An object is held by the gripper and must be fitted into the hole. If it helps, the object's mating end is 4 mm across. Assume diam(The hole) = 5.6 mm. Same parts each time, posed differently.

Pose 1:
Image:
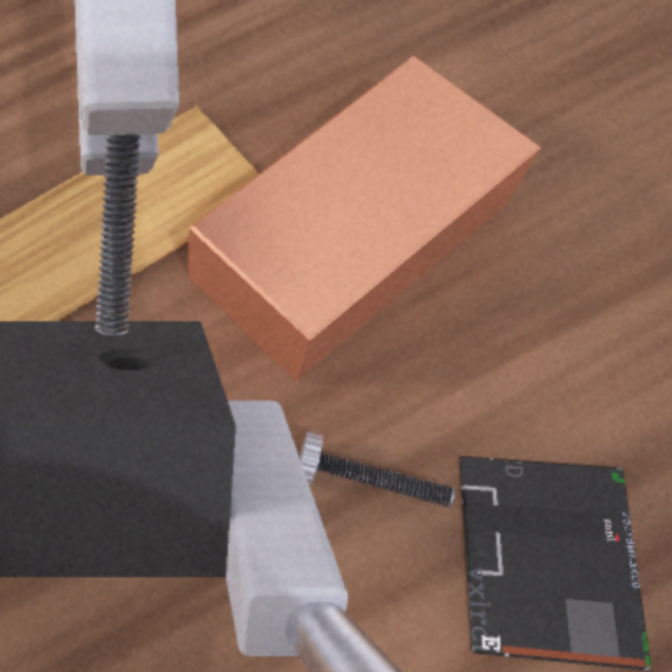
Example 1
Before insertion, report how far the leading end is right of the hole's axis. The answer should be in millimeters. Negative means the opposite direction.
-2.1

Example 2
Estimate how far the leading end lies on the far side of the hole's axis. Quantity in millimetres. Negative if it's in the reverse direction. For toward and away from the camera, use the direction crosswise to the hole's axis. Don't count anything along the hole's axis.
+1.3

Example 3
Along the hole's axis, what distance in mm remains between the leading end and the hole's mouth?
3.0 mm

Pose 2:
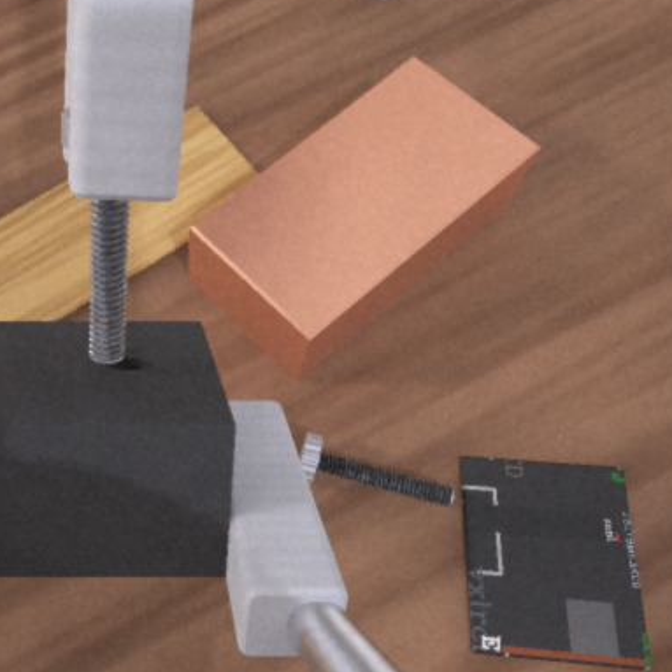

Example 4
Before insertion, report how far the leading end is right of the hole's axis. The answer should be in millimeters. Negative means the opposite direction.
-2.6

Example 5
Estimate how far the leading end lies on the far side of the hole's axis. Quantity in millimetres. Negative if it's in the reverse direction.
-5.1

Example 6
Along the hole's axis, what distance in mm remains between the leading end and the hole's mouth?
2.3 mm

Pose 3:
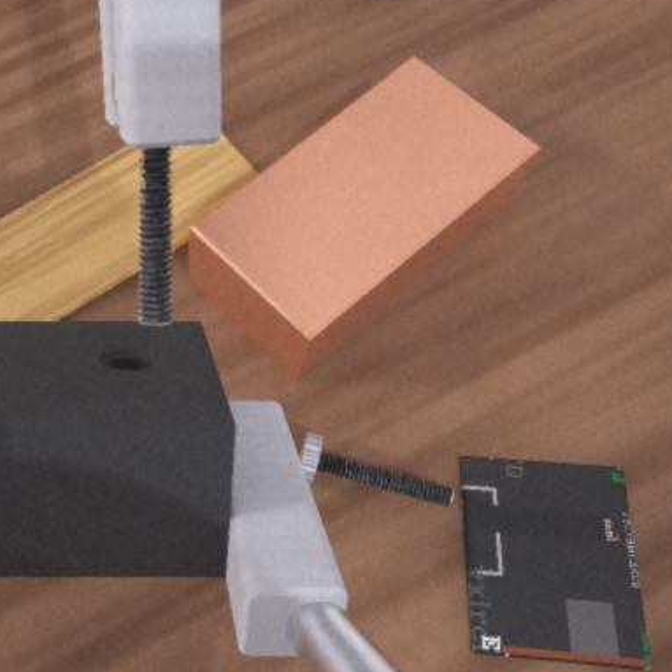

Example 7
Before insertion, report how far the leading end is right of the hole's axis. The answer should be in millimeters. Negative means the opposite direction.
+2.9

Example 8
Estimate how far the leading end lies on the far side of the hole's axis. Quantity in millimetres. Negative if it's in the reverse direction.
-2.0

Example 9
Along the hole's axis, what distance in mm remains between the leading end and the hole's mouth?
5.2 mm

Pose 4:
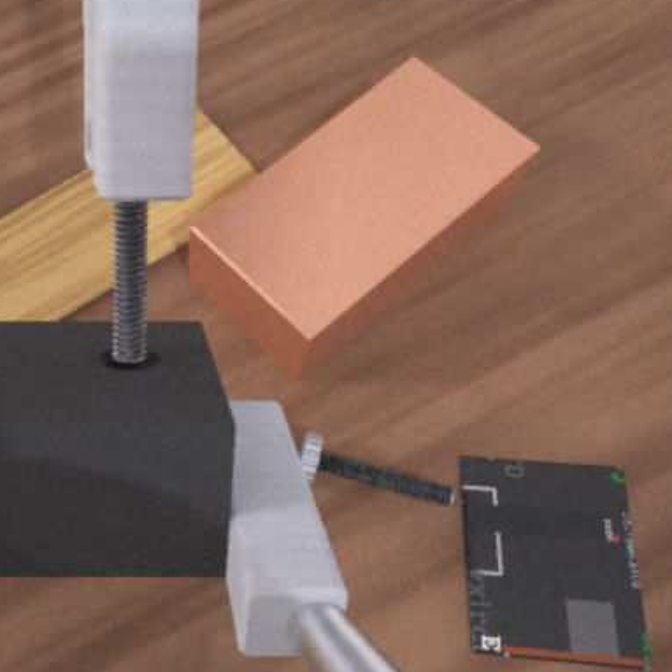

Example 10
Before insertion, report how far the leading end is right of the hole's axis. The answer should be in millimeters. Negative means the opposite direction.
0.0

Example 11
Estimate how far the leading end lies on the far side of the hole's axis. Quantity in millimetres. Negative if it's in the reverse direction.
0.0

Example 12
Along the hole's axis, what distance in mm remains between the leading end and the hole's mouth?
0.2 mm

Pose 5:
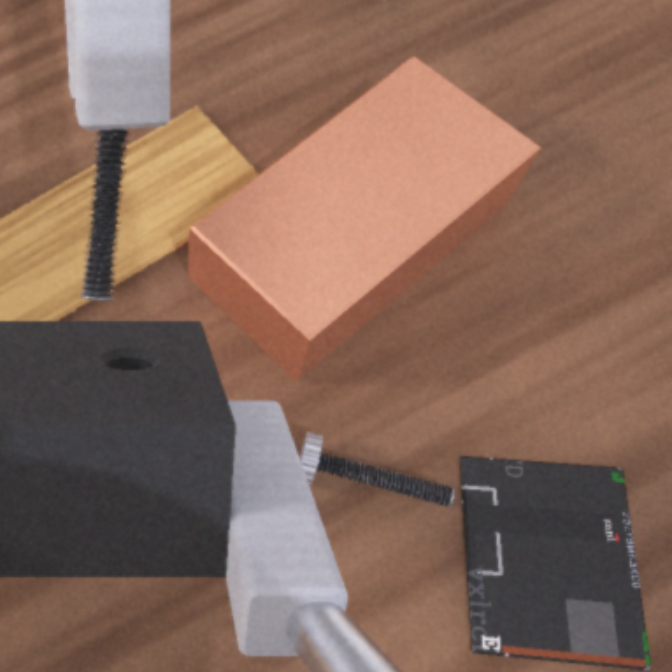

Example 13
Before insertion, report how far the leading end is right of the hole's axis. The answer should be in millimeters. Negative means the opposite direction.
-3.8

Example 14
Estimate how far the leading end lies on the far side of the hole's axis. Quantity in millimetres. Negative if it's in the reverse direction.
-0.8

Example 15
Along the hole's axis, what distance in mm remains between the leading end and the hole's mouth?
7.6 mm

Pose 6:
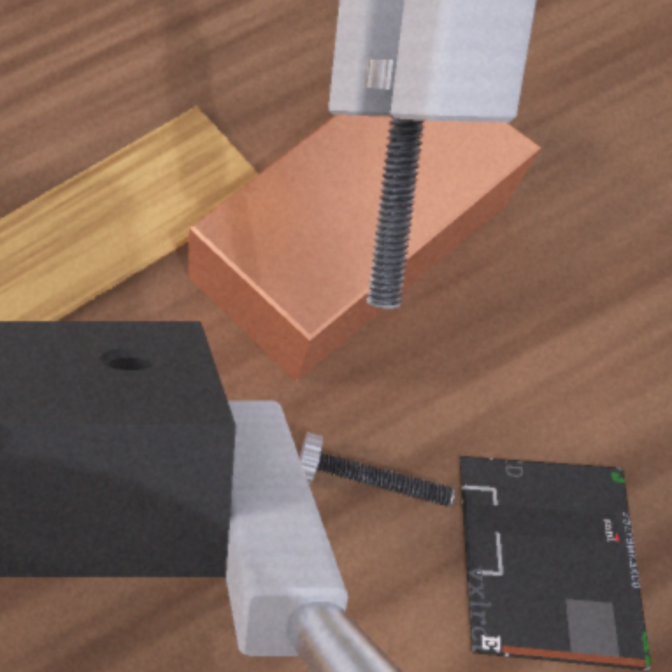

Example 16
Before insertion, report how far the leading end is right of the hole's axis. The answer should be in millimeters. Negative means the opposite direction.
+28.8

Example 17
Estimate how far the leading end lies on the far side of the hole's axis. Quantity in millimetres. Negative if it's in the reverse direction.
+6.8

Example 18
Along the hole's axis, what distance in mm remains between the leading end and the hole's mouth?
6.4 mm

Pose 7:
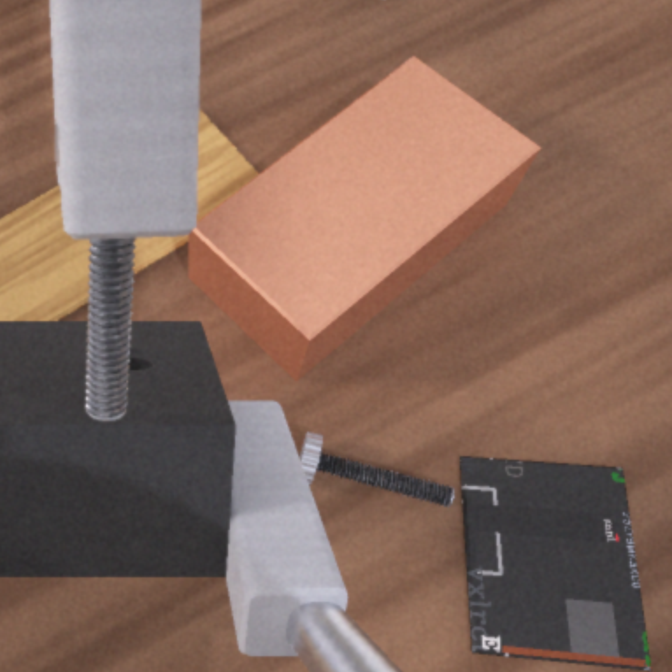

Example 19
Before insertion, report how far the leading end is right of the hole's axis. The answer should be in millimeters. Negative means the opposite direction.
-2.4

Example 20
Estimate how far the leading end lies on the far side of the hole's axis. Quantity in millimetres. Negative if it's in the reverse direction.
-19.9

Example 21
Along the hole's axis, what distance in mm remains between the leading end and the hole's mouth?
2.3 mm

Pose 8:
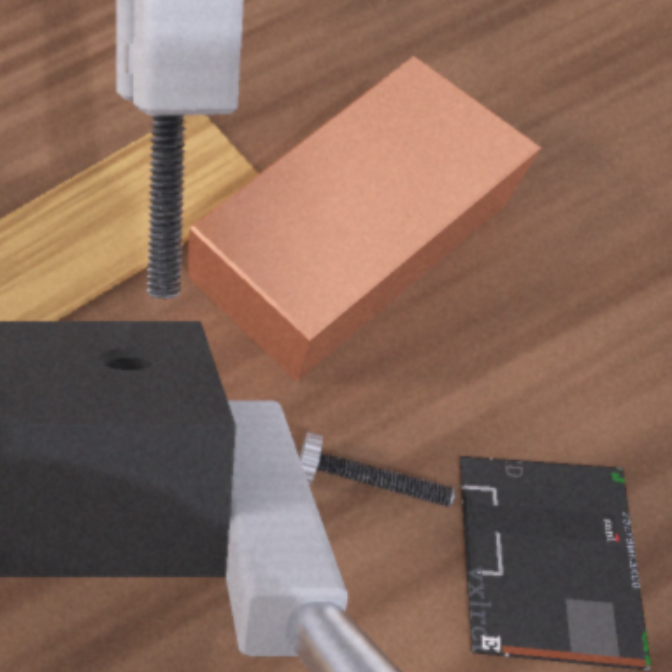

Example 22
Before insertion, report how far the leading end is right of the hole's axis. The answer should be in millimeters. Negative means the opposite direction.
+3.8

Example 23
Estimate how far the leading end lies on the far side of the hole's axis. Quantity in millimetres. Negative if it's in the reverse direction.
+0.3

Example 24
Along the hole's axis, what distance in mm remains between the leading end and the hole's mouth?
7.9 mm
